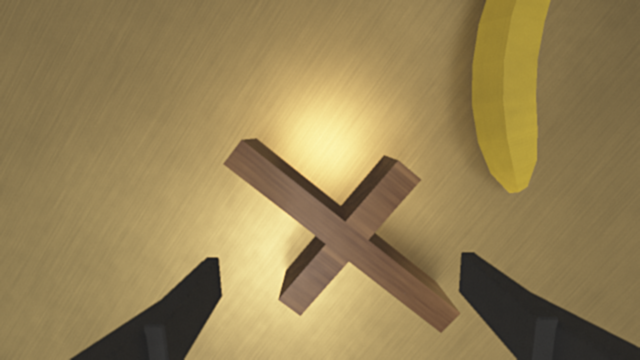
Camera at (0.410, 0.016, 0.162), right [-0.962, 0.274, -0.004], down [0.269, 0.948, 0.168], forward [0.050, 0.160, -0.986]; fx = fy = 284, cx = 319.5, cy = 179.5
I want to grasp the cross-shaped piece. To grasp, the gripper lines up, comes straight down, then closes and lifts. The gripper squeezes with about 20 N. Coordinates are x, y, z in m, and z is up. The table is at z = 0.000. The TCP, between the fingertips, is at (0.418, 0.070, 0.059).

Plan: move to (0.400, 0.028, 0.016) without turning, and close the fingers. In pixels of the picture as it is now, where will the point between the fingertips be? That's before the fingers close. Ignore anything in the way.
(346, 149)

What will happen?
A finger hits the cross-shaped piece on the way in.

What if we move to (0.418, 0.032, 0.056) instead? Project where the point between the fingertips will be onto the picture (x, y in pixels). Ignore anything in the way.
(312, 179)

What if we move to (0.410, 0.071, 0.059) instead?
(359, 272)
